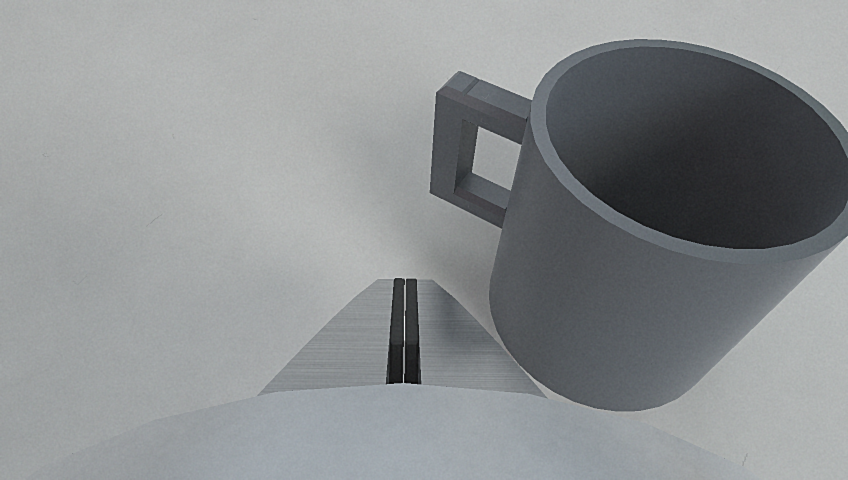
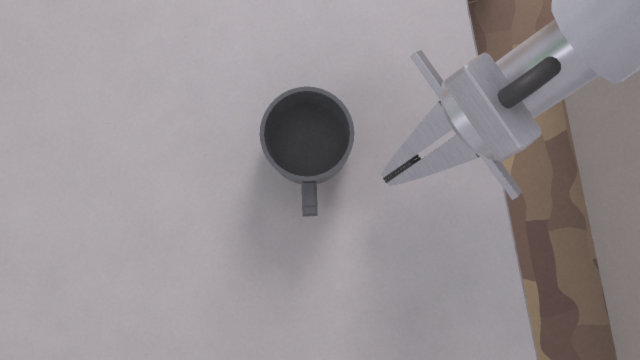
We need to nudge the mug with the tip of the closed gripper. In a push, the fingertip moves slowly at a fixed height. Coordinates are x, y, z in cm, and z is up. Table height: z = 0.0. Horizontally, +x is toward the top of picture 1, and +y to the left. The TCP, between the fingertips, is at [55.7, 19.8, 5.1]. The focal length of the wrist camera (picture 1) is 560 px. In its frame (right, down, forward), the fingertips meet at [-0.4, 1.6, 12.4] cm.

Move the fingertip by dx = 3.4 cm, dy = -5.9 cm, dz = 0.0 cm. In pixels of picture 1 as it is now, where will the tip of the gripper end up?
[635, 205]

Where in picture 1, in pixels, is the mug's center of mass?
[610, 236]

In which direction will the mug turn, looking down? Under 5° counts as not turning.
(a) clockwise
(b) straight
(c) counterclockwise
c
